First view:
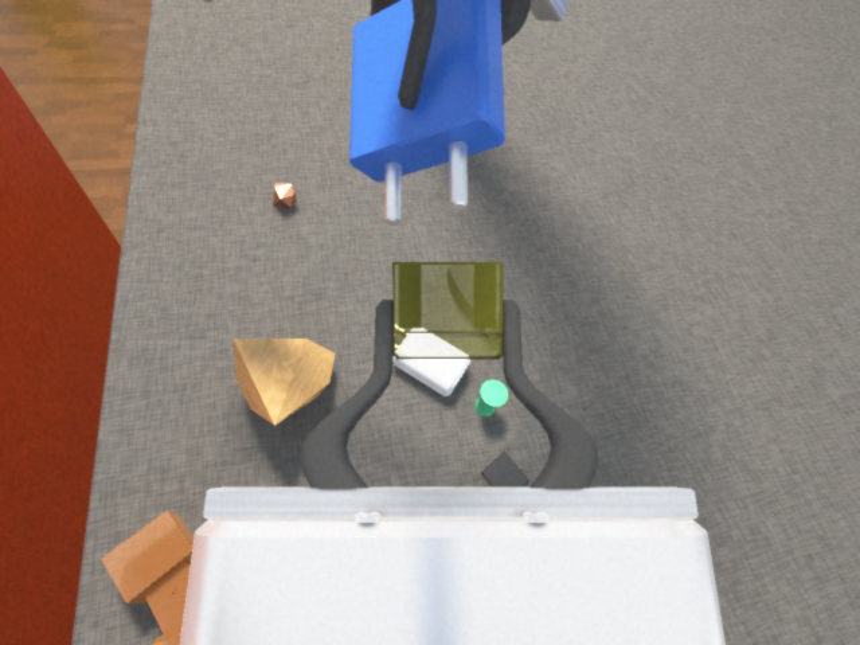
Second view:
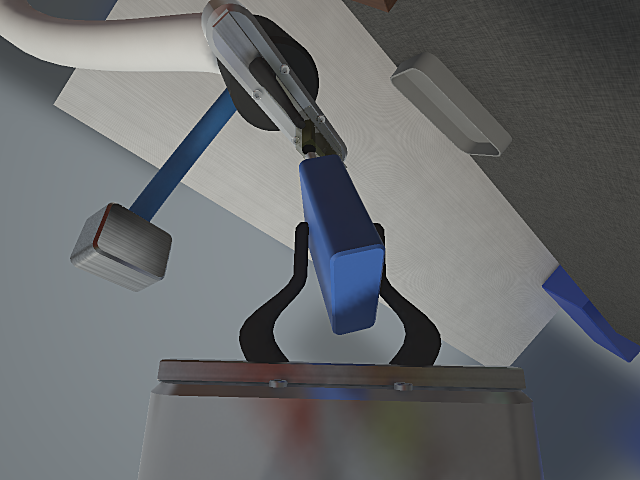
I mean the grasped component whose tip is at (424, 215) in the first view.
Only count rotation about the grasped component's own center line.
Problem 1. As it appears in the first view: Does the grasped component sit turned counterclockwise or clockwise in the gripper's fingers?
Clockwise

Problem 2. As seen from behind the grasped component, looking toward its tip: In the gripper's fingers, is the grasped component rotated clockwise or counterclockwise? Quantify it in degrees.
3° counterclockwise

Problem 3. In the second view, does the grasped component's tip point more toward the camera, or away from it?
Away

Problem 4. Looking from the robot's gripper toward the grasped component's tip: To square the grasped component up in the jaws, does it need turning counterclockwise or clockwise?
Clockwise
